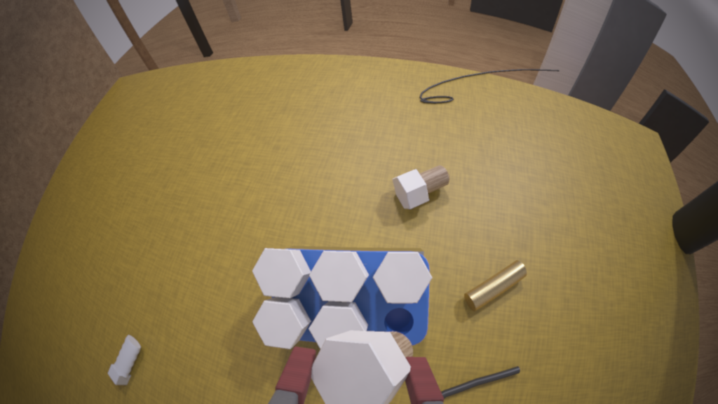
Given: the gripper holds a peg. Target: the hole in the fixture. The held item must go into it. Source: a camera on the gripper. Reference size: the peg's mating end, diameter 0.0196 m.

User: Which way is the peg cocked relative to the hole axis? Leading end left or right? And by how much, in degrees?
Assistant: Right, 22°
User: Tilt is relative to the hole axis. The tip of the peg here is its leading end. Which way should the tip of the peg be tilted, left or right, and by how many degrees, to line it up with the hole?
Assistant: Left, 22 degrees
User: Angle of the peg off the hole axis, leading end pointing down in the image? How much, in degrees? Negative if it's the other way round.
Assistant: 4
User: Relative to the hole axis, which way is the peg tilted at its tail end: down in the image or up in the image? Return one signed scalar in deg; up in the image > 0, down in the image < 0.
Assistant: 4
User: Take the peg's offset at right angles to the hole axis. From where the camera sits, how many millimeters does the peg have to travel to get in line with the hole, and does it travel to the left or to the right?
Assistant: 4.5 mm, to the right
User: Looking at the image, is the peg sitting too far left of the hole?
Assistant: Yes
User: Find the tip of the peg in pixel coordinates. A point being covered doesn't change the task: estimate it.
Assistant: [394, 349]
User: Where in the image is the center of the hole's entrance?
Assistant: [399, 322]
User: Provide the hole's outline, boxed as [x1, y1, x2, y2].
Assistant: [384, 308, 413, 335]
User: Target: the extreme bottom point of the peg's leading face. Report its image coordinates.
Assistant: [393, 364]
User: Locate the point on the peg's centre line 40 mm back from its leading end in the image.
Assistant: [356, 375]
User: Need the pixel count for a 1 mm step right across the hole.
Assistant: 1.5
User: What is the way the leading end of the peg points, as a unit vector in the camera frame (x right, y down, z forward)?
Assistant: [0.45, 0.22, 0.87]
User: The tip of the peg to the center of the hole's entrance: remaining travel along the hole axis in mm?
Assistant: Unclear from nearly end-on: roughly 40 to 60 mm. A look from the side would settle it.
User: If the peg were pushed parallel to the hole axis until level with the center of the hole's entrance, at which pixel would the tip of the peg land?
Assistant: [392, 323]
